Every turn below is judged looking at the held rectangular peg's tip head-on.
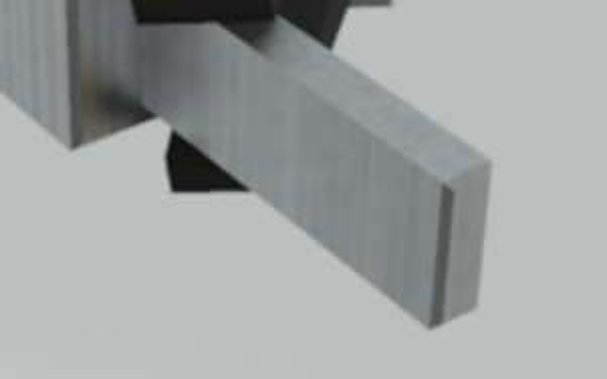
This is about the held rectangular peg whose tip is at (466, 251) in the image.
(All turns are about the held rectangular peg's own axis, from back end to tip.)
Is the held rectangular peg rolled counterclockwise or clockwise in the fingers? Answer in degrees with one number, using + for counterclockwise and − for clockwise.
-10.8

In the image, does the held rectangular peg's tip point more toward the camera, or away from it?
toward

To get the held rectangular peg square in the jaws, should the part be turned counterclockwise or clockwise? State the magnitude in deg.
counterclockwise, 10.8°
